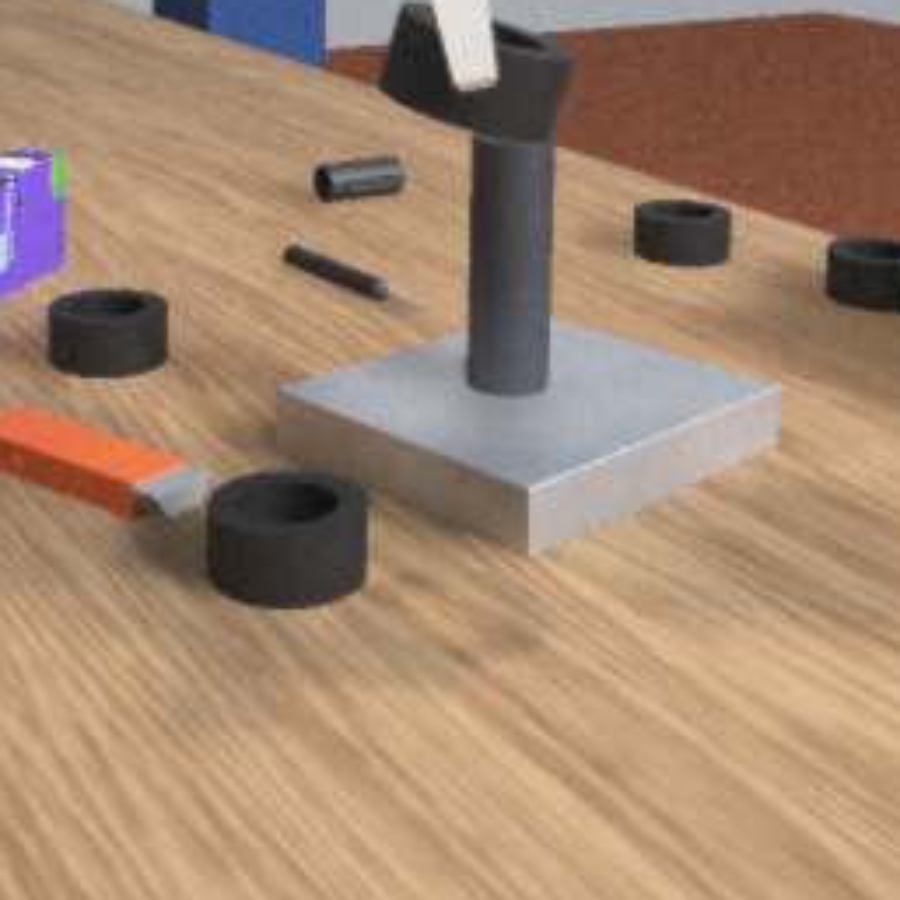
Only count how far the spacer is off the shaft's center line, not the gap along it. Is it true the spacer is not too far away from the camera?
Yes
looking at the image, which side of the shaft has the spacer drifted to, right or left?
left
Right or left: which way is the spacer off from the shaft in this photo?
It's off to the left.
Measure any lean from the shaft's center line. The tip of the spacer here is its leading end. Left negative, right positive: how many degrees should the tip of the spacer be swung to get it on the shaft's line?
15°
